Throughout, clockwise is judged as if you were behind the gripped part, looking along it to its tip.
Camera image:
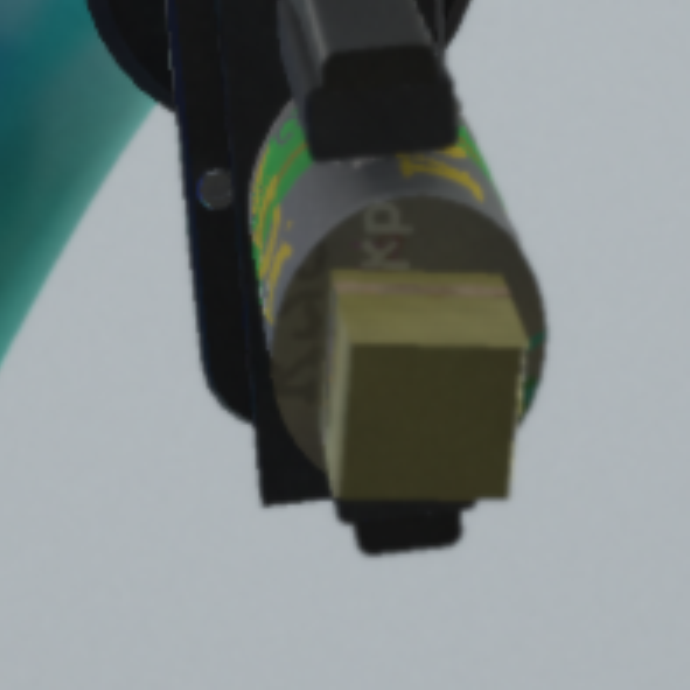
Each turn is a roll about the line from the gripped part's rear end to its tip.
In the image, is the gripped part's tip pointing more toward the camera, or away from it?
toward
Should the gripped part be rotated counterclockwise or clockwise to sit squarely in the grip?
clockwise
